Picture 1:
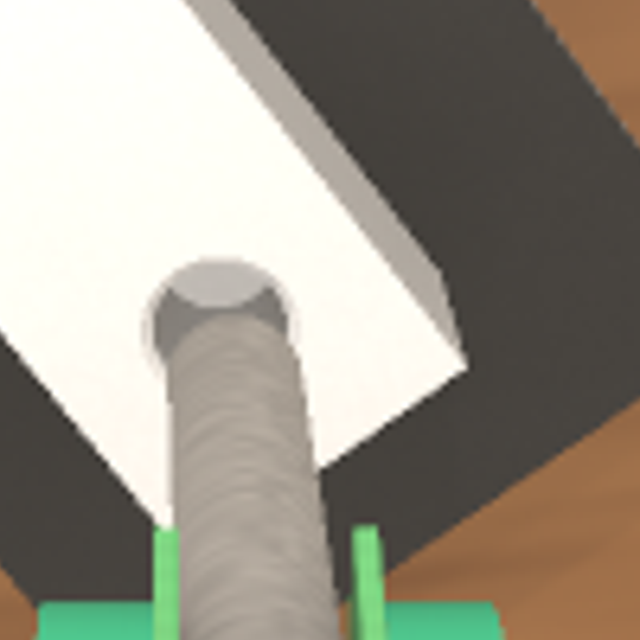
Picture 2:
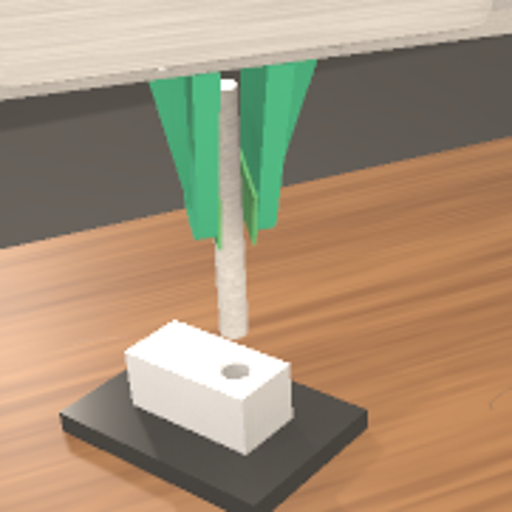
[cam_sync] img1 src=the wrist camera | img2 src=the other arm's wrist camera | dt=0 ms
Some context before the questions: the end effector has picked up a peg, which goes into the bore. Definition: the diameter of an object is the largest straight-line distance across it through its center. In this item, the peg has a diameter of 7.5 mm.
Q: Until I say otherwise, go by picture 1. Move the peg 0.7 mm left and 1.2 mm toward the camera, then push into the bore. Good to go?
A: No. That move goes the wrong way. Tilt the peg's tail end 3 degrees toward the camera, pivoting on its tip. Move the peg 0.7 mm left and 1.2 mm away from the camera. Then guide it straight in.
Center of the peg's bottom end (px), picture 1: (234, 378)
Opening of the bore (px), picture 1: (220, 333)
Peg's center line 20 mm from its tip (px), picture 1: (248, 534)
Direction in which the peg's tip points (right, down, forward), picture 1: [-0.02, -0.33, 0.94]
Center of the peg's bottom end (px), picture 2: (234, 331)
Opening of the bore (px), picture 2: (235, 369)
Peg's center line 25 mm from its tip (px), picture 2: (229, 248)
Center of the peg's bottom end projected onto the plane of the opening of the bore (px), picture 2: (237, 366)
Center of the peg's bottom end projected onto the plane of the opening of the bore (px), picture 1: (231, 313)
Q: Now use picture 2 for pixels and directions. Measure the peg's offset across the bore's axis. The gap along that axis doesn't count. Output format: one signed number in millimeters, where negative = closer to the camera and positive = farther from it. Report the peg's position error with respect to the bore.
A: 1.4
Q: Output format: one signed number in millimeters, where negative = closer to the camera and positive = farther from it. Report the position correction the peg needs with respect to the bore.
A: -1.4
